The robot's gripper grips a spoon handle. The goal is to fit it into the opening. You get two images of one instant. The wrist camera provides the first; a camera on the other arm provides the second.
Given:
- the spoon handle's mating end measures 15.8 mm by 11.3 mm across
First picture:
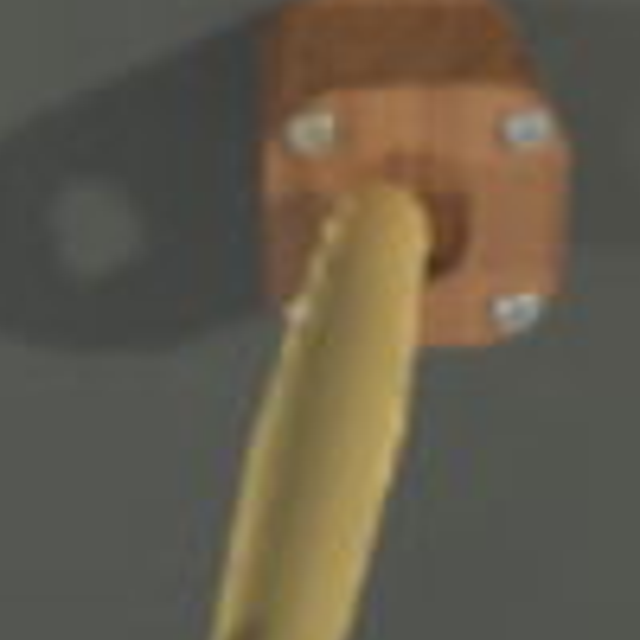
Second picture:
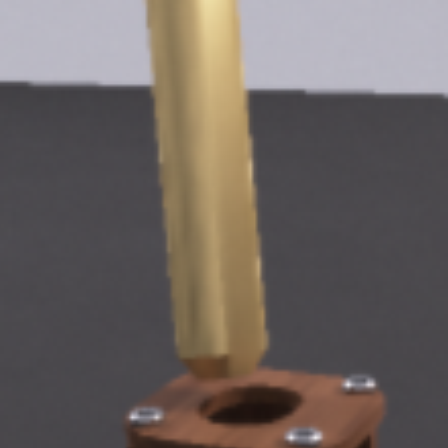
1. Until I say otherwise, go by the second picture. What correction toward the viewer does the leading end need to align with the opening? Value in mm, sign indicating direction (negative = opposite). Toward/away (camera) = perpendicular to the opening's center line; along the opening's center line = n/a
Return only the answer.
2.2
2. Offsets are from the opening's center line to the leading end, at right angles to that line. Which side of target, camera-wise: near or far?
Far.
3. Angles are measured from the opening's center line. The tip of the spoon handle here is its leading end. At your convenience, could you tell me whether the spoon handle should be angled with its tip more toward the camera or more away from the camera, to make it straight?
Away
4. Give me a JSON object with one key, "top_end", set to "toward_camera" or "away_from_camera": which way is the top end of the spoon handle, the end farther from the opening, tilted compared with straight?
{"top_end": "away_from_camera"}
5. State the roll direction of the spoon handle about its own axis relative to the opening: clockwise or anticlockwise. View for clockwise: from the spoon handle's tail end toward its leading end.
clockwise
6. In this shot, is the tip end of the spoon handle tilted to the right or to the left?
It's tilted to the right.
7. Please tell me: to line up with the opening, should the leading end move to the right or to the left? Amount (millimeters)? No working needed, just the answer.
right, 4.1 mm
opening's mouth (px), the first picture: (407, 220)
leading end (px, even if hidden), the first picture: (373, 234)
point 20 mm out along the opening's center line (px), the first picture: (425, 300)
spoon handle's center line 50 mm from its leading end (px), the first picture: (338, 387)
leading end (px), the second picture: (224, 377)
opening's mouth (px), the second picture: (250, 404)
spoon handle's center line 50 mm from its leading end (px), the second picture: (197, 64)
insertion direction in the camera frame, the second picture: [0.01, 0.94, 0.34]
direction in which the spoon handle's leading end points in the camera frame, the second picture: [0.08, 0.99, 0.11]
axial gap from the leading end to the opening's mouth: 4.2 mm
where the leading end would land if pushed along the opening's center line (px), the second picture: (225, 401)
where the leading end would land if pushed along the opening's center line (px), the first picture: (370, 219)
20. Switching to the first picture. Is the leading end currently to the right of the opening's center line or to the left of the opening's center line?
left
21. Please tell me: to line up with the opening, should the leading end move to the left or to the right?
right
